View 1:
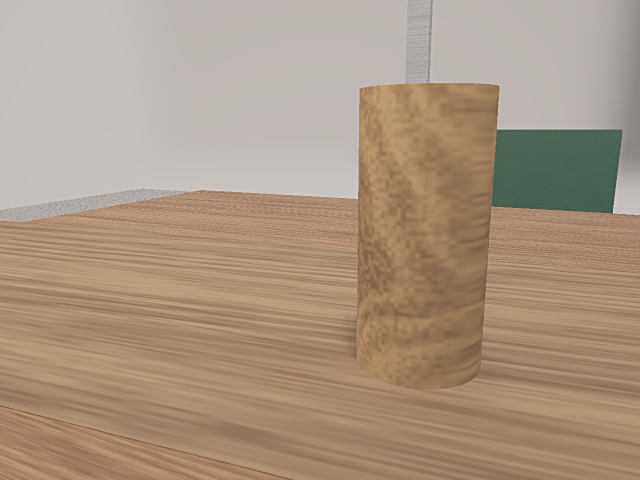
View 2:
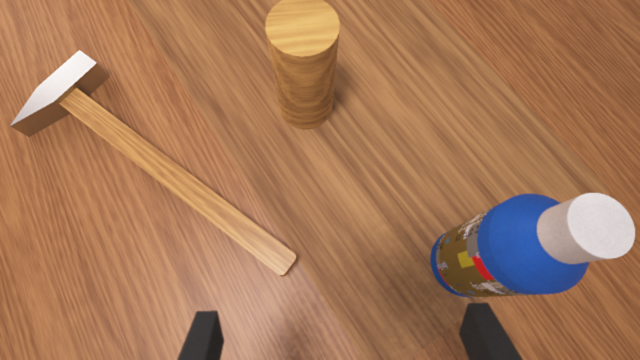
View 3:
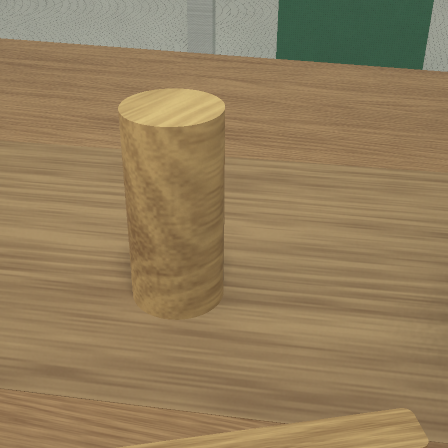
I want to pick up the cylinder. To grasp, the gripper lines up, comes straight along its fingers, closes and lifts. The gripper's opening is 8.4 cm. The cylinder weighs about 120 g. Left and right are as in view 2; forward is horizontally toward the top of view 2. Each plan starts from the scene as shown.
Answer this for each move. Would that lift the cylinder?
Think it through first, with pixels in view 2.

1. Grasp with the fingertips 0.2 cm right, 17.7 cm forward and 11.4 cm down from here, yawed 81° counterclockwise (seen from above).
Open fingertips: [324, 123] and [337, 31]
Their height above the table: 5.2 cm
Way in: clear.
The fingers overlap it by 1.1 cm from their tips.
They meet a corner or a slope.
That's too steep for friction to hold.
Answer: No.

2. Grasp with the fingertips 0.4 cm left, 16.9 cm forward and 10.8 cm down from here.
Open fingertips: [267, 79] and [377, 78]
Their height above the table: 5.8 cm
Way in: clear.
The fingers overlap it by 2.5 cm from their tips.
Width at the pads: 4.5 cm
Once gripped, the pads press on it about 15° from head-on.
Weight: about 120 g
Center of mass: [304, 72]
The pads can hold that.
Answer: Yes.

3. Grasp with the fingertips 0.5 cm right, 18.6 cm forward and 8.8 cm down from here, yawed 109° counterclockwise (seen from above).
Open fingertips: [315, 0] and [358, 90]
Their height above the table: 7.7 cm
Way in: clear.
The fingers overlap it by 0.6 cm from their tips.
They only catch its edge, so the first finger pushes it aside.
Answer: No.

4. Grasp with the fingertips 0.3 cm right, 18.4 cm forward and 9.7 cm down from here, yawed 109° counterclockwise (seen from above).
Open fingertips: [313, 11] and [354, 99]
Their height above the table: 6.9 cm
Way in: clear.
The fingers overlap it by 0.9 cm from their tips.
They only catch its edge, so the first finger pushes it aside.
Answer: No.

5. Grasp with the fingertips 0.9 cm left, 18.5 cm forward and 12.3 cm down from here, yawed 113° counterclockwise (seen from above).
Open fingertips: [296, 34] and [338, 114]
Their height above the table: 4.2 cm
Way in: clear.
The fingers overlap it by 2.4 cm from their tips.
Width at the pads: 4.6 cm
Once gripped, the pads press on it about 15° from head-on.
Weight: about 120 g
Center of mass: [304, 72]
The pads can hold that.
Answer: Yes.

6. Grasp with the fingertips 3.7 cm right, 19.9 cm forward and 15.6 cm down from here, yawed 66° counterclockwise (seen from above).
Open fingertips: [350, 119] and [382, 46]
Their height above the table: 0.9 cm
Way in: clear.
Between the pads: nothing. They close 1.9 cm short of it.
Answer: No.
